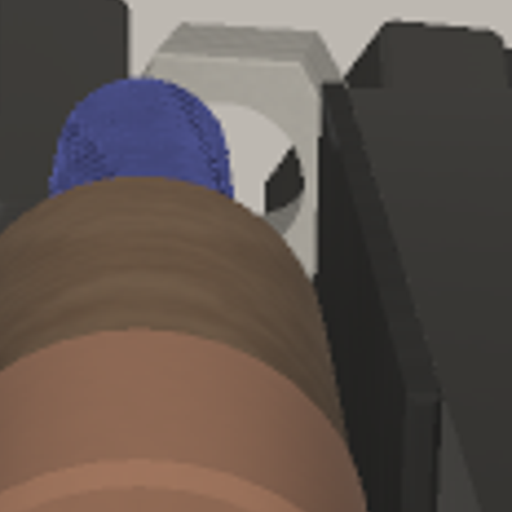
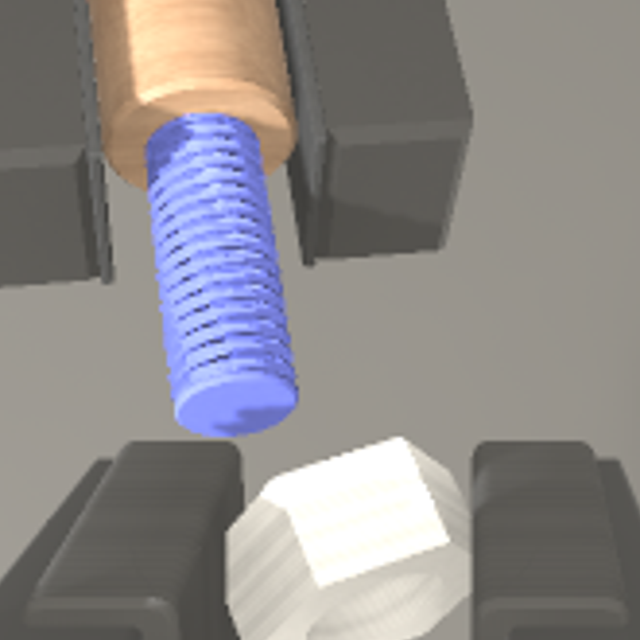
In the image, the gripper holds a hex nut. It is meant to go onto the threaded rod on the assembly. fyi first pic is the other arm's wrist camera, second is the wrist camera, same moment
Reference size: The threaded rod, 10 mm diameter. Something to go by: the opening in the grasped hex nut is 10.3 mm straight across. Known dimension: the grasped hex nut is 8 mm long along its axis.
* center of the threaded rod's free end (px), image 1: (141, 156)
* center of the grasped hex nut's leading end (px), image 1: (223, 181)
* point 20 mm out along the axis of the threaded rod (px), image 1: (142, 56)
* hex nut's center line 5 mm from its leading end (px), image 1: (237, 157)
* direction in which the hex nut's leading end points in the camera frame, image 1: [-0.22, 0.22, -0.95]
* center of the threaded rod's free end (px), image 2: (237, 409)
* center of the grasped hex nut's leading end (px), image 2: (330, 508)
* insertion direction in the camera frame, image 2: [-0.19, -0.85, 0.49]
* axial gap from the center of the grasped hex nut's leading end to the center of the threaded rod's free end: 12 mm
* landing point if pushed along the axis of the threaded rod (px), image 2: (307, 365)
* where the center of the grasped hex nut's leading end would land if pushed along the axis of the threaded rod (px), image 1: (231, 250)
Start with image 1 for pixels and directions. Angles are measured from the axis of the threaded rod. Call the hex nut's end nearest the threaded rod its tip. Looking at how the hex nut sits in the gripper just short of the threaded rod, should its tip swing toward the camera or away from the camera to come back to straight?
Its tip should swing 2.5° away from the camera.
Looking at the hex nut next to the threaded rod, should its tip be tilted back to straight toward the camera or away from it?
Its tip should be tilted back away from the camera.
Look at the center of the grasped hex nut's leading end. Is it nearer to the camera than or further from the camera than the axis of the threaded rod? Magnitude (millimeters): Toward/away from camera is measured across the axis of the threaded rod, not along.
further, 6 mm
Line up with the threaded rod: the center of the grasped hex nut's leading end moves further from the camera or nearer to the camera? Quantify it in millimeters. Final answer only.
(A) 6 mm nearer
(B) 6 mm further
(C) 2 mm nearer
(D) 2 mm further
A
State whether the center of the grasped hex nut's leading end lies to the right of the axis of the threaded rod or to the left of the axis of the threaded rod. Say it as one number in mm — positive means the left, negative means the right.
-5
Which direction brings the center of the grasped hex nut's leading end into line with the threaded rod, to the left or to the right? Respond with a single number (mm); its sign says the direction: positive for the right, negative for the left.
-5
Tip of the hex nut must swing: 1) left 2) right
2
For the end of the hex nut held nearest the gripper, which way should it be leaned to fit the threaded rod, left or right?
left
